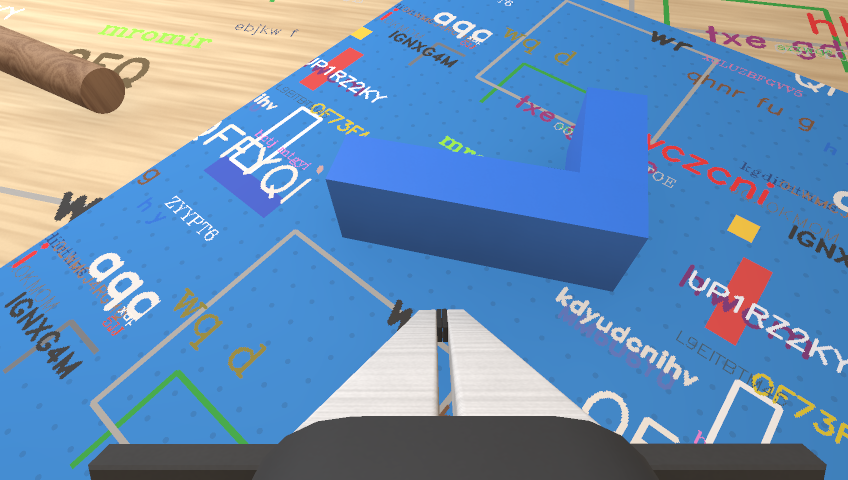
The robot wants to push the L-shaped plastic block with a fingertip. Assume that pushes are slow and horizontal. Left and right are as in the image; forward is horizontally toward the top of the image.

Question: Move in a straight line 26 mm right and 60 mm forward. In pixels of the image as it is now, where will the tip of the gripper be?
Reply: (504, 174)

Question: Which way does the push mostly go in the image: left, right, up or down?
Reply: up

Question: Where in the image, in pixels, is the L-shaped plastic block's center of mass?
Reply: (518, 198)

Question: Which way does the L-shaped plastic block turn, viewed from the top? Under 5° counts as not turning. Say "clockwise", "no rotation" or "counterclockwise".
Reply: clockwise

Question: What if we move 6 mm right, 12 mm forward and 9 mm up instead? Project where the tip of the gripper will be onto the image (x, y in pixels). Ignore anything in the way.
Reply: (460, 268)
